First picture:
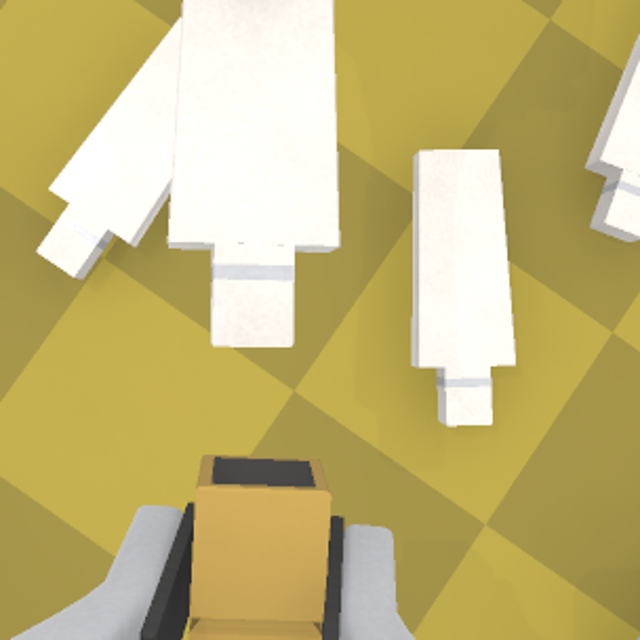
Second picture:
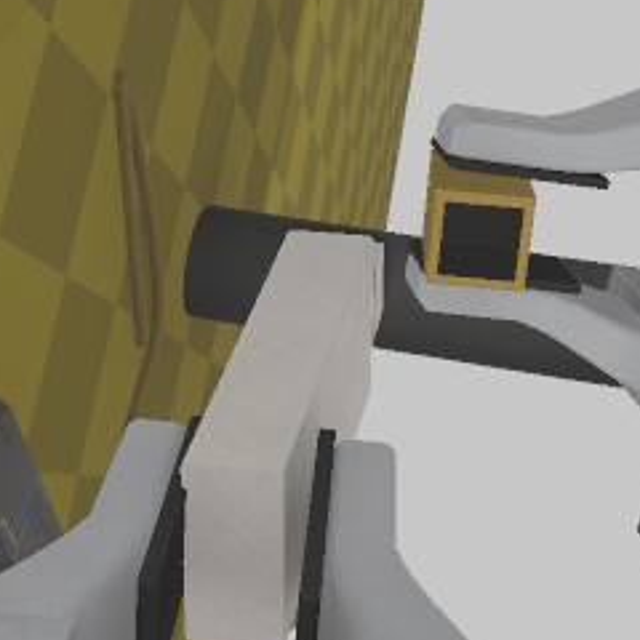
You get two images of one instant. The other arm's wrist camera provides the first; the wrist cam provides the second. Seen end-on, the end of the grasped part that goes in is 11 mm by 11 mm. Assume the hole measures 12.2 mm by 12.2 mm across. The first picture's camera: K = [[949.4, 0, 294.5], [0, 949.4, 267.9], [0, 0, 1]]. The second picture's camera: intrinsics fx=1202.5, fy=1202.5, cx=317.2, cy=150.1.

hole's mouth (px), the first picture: (262, 471)
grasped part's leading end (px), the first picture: (250, 346)
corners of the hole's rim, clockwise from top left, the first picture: (214, 457), (309, 460), (316, 487), (210, 483)
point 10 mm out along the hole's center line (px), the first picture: (267, 390)
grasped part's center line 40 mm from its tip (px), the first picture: (255, 69)
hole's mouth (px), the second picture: (480, 242)
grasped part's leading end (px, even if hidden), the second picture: (345, 273)
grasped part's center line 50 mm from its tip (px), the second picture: (272, 460)
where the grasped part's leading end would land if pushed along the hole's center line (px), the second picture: (348, 242)
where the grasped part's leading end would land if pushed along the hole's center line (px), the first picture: (245, 433)

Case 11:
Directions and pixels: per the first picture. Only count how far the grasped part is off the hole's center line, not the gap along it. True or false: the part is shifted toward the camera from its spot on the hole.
False

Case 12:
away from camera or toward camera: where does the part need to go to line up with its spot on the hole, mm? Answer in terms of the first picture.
toward camera, 20.1 mm

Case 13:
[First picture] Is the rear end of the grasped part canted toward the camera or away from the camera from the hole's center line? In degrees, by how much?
away, 7°

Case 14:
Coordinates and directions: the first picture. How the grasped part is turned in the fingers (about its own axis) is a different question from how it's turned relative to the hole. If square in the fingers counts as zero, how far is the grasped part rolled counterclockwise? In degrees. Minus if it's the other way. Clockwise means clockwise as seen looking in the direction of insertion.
+4

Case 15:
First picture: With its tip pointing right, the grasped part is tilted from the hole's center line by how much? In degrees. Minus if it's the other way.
+2

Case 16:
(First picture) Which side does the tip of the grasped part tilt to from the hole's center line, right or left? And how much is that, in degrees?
right, 2°
